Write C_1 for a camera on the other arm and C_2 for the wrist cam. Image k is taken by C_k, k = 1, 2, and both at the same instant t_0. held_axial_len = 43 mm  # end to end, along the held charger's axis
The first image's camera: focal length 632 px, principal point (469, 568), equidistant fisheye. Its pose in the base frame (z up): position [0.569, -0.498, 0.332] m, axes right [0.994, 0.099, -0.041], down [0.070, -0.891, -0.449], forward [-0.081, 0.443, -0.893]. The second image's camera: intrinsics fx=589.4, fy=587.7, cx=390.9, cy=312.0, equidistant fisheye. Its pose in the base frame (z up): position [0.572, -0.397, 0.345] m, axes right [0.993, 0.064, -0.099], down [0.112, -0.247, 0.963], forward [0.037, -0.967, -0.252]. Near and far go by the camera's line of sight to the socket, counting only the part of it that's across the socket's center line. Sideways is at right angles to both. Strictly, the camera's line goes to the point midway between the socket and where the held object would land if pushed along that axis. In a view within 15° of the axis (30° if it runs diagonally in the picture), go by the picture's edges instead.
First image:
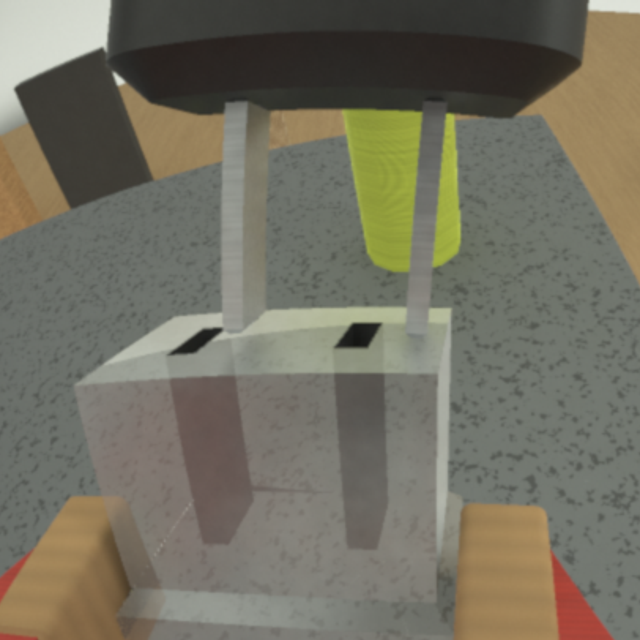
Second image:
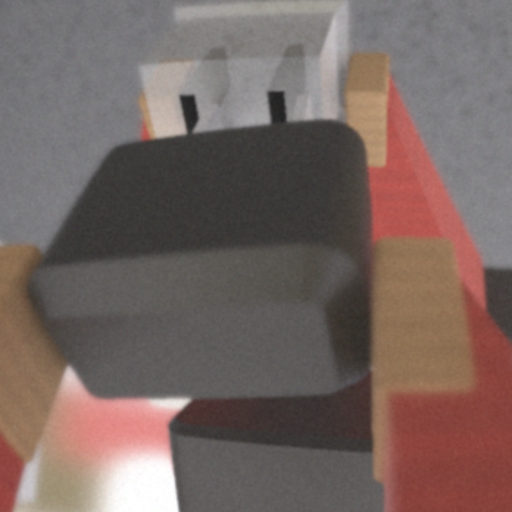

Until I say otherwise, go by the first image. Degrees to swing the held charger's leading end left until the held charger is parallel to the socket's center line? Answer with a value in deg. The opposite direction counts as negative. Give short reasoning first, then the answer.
Leading end at (329, 326)
20 mm back along its center line: (345, 53)
If it were straight, that would be at (324, 51)
The difference has a component of 21.6 px right
At about 15.12 px/mm, that's 21.6 / 15.12 = 1.4 mm
Its rear end leans asin(1.4 / 20) = 4° that way, so its leading end points left
So: -4
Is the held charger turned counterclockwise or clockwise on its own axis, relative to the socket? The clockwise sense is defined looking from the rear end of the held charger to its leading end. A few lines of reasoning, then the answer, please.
Across its leading end, its midline runs from (235, 325) to (427, 330)
Matched to the socket, that would run from (237, 324) to (427, 331)
So it's rolled about 4° counterclockwise
So: Counterclockwise
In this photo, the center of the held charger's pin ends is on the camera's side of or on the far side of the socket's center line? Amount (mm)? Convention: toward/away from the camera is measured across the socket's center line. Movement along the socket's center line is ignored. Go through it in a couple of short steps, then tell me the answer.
The first image: leading end at (329, 326), socket at (276, 336)
The second image: leading end at (261, 118), socket at (233, 115)
Let g be the gap along the axis, d the offset away from the first image's camera, and s the offset to the right in the first image
s ≈ 4.0 mm
In the first image it looks 0.3 mm out along the axis: 0.97 g + 0.26 d - 0.01 s = 0.3
In the second image it looks 3.7 mm across the axis (right is positive): -0.73 d + 0.68 s = 3.7
Solving: g = 0.7 mm, d = -1.3 mm
So: Camera's side, 1.3 mm
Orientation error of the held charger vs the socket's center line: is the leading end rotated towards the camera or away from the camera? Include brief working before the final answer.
Leading end at (329, 326)
20 mm back along its center line: (345, 53)
If it were straight, that would be at (324, 51)
The difference has a component of 2.0 px away from the camera
At about 2.6 px/mm, that's 2.0 / 2.6 = 0.8 mm
Its rear end leans asin(0.8 / 20) = 2° that way, so its leading end points towards the camera
So: Towards
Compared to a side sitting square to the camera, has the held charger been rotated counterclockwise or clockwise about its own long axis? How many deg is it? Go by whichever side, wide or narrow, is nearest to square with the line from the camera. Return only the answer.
Clockwise, 8°
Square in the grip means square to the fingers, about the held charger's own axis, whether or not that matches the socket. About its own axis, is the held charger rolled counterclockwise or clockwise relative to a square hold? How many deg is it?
Counterclockwise, 5°
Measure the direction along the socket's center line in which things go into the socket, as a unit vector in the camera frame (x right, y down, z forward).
[-0.03, 0.80, 0.60]
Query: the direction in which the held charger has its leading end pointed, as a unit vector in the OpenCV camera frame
[-0.09, 0.83, 0.55]
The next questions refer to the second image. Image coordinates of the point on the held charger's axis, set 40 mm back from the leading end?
(194, 334)
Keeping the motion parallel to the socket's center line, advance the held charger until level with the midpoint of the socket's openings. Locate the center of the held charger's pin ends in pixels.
(262, 115)
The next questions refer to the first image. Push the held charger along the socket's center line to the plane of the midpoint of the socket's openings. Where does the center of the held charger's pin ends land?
(330, 335)
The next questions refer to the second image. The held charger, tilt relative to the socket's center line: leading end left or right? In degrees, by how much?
Left, 1°
